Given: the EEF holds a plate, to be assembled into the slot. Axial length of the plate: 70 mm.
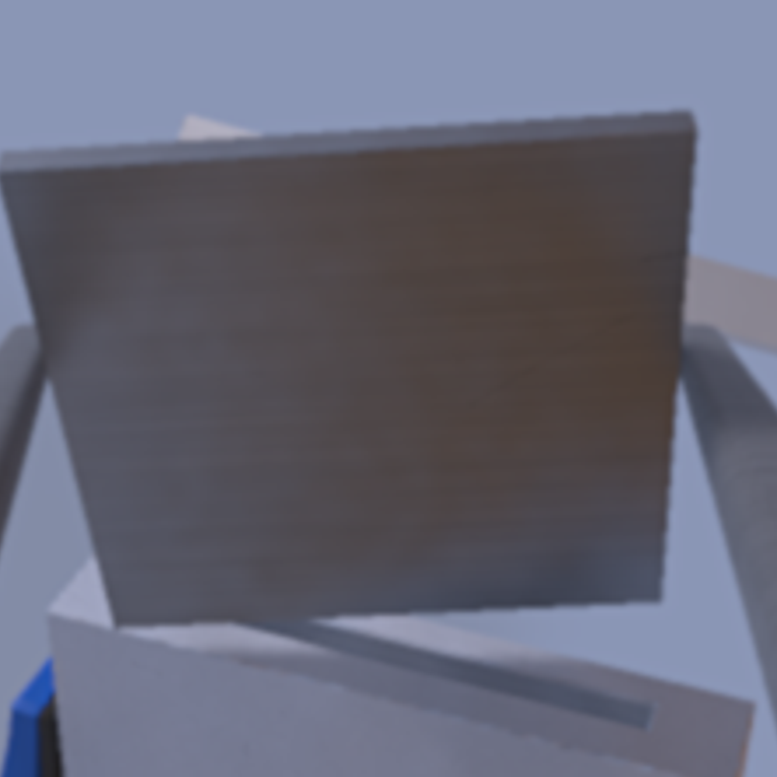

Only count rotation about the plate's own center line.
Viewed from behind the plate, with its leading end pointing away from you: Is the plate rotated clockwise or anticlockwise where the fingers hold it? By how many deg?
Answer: 0 deg

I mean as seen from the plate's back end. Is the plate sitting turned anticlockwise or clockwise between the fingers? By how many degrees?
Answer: 0 deg

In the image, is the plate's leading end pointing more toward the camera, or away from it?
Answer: Away
